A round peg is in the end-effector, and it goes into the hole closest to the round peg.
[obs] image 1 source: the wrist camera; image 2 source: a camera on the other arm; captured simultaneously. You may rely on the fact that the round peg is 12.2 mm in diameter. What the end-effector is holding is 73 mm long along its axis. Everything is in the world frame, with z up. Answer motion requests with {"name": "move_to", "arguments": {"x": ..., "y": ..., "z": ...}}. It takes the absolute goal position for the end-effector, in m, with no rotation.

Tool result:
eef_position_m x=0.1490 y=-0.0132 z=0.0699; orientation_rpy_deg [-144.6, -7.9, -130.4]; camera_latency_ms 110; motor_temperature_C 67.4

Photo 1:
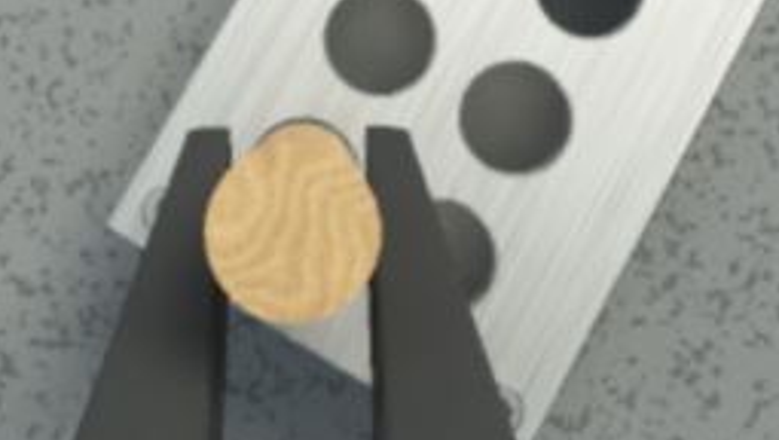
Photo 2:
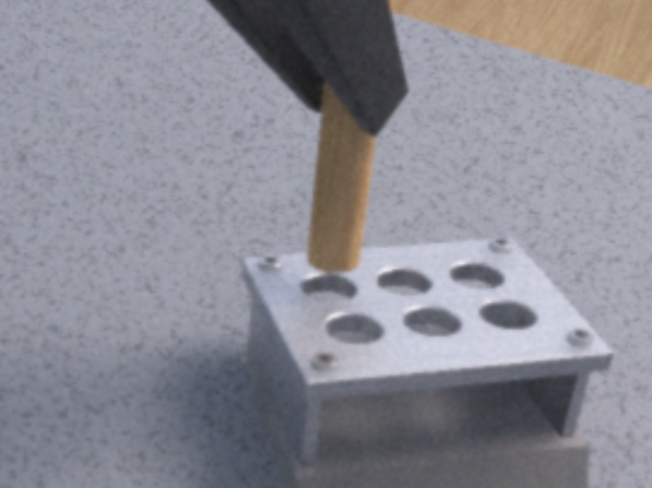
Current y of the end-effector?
-0.0132
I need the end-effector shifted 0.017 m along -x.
{"name": "move_to", "arguments": {"x": 0.1320, "y": -0.0132, "z": 0.0699}}
